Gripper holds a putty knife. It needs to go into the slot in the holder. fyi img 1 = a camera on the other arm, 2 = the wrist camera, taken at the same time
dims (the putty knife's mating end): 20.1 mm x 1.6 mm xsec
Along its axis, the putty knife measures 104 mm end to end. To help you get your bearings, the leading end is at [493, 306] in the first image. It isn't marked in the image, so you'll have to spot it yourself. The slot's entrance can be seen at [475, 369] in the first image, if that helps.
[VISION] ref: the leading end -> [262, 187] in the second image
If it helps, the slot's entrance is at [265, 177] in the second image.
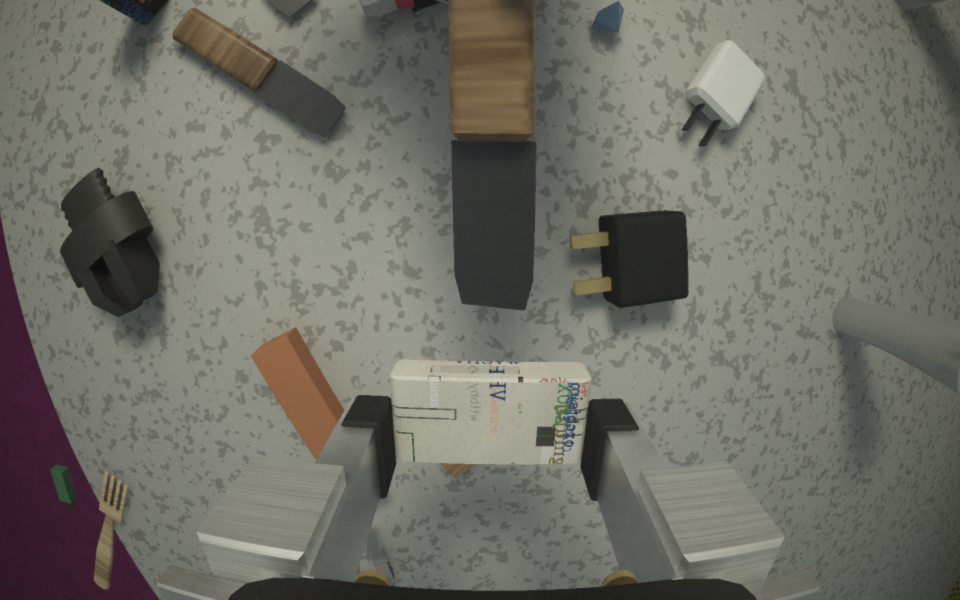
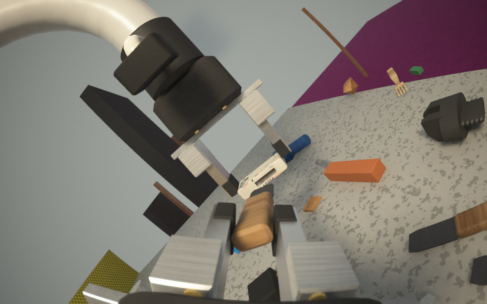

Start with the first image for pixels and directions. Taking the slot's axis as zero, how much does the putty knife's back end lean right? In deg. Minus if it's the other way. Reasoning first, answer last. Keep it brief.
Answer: Leading end at [493, 306]
50 mm back along its center line: [493, 106]
If it were straight, that would be at [497, 108]
The difference has a component of 4.5 px left
At about 4.23 px/mm, that's 4.5 / 4.23 = 1.1 mm
Its back end leans asin(1.1 / 50) = 1° that way, so its leading end points right
So: -1
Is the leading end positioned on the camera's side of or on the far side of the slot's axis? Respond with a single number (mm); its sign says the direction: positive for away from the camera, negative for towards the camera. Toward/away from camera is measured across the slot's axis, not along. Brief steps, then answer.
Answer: The first image: leading end at [493, 306], slot at [475, 369]
The second image: leading end at [262, 187], slot at [265, 177]
Let g be the gap along the axis, d the offset away from the first image's camera, and s the offset to the right in the first image
s ≈ 4.4 mm
In the first image it looks 16.1 mm out along the axis: 0.92 g + 0.4 d - 0.01 s = 16.1
In the second image it looks 8.2 mm out along the axis: 0.31 g + 0.79 d + 0.53 s = 8.2
Solving: g = 17.3 mm, d = 0.7 mm
So: 0.7
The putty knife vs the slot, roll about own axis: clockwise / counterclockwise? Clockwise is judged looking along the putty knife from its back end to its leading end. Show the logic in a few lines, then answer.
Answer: Across its leading end, its midline runs from [462, 303] to [525, 310]
Matched to the slot, that would run from [460, 306] to [525, 306]
So it's rolled about 16° clockwise
So: clockwise
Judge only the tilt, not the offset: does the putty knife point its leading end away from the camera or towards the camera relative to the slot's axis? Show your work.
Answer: If it were straight, the putty knife would be seen about 74° from end-on
It's seen about 66° from end-on
Its back end leans 74 - 66 = 8° towards the camera, so its leading end points away from the camera
So: away
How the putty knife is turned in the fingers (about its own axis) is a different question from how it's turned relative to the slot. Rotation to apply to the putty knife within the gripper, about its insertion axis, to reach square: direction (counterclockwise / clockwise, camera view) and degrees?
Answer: clockwise, 26°
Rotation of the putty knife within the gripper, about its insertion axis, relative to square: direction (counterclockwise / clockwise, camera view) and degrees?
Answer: counterclockwise, 26°
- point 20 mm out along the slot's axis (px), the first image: [476, 297]
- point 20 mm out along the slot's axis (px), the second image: [266, 184]
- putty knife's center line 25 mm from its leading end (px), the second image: [261, 194]
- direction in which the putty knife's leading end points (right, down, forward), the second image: [0.13, -0.10, 0.99]
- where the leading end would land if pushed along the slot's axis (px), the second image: [262, 180]
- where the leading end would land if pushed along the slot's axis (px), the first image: [491, 368]
